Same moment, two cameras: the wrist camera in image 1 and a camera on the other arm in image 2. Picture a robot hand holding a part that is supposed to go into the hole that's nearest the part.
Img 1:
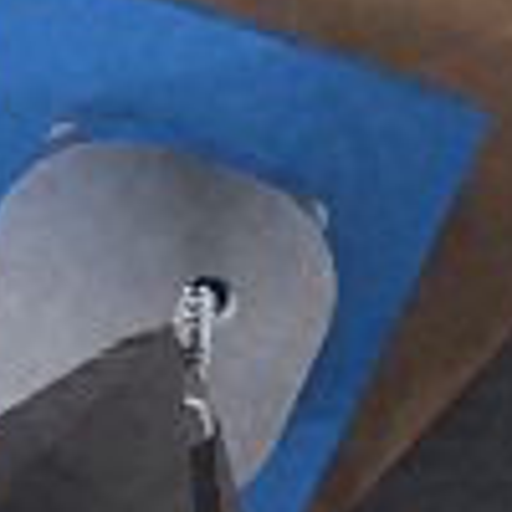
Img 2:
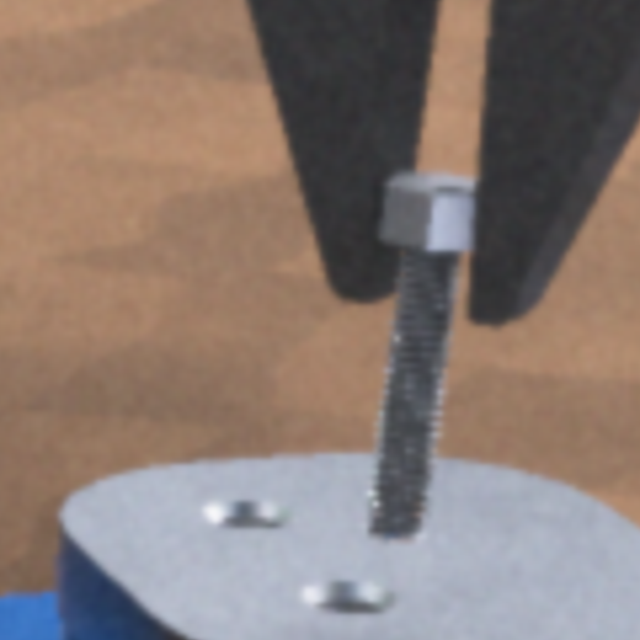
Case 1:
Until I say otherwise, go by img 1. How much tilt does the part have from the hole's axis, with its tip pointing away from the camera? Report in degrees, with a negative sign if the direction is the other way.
-2
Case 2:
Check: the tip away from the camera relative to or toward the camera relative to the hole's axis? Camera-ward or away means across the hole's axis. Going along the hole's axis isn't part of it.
toward
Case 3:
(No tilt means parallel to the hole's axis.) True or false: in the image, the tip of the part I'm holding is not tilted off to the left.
True
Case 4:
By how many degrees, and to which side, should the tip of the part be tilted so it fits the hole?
5° to the left
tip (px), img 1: [198, 301]
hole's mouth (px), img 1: [207, 301]
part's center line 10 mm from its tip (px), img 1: [188, 352]
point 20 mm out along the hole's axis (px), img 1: [207, 401]
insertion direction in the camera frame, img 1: [-0.03, -0.51, 0.86]
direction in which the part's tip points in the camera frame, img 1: [0.05, -0.53, 0.85]
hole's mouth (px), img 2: [350, 597]
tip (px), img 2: [393, 535]
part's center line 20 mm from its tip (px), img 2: [436, 217]
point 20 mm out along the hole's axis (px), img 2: [376, 290]
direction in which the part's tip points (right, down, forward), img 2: [-0.07, 0.93, 0.36]
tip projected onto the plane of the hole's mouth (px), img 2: [387, 605]
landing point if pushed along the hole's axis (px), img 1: [198, 281]
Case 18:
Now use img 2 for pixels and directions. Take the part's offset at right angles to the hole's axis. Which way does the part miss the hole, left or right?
right
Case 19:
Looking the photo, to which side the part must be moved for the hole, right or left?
Left
